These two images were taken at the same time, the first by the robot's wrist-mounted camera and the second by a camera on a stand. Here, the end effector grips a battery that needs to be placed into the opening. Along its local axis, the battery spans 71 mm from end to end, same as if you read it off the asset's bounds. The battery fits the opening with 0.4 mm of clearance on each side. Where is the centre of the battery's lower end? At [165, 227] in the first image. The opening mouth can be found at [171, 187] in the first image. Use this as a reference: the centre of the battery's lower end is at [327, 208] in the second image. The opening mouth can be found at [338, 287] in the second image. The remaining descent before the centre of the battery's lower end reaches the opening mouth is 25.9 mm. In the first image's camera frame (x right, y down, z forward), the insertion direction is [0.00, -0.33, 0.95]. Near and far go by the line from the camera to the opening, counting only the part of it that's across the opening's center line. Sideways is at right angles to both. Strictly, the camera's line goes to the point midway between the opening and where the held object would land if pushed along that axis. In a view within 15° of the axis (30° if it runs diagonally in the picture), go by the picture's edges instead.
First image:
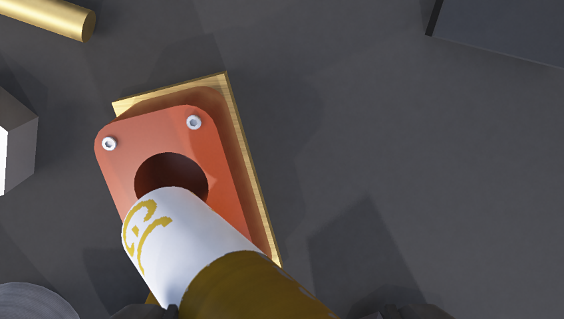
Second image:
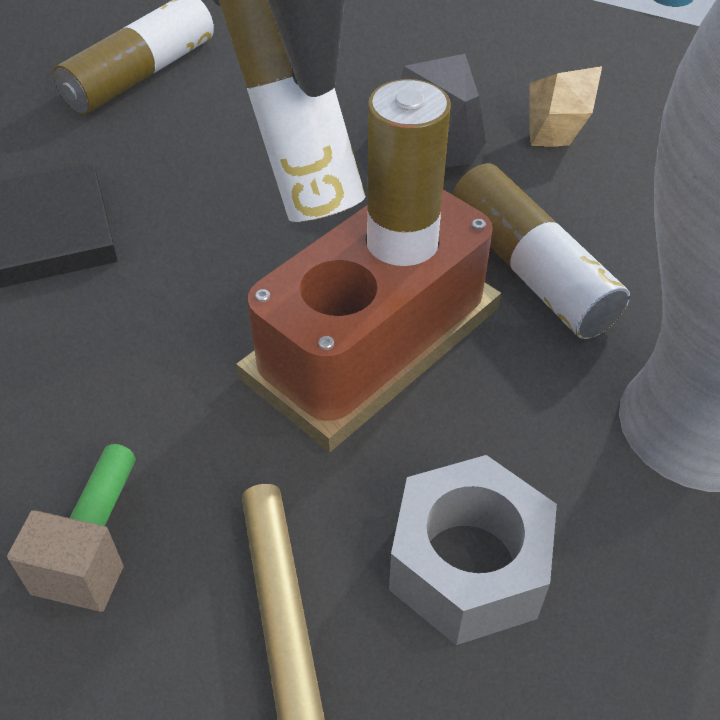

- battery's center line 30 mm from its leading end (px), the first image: [220, 289]
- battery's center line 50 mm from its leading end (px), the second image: [267, 13]
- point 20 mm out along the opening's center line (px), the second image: [337, 234]
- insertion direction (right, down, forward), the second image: [0.00, 0.64, 0.77]
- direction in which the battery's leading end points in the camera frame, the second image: [0.28, 0.90, 0.35]
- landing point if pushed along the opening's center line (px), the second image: [329, 278]
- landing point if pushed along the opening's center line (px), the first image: [185, 186]

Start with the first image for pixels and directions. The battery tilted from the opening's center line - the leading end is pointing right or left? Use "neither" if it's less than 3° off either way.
left

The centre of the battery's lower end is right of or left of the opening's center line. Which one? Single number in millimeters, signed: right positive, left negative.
3.5

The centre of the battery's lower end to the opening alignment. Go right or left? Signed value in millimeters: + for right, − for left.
-3.5

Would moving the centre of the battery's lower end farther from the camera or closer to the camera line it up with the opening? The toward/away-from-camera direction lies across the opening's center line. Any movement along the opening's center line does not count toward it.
farther

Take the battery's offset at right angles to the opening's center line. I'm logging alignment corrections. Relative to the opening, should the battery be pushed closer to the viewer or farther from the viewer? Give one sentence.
It should be pushed farther from the viewer.

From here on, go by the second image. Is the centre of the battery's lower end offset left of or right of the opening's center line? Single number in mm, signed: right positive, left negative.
-2.5
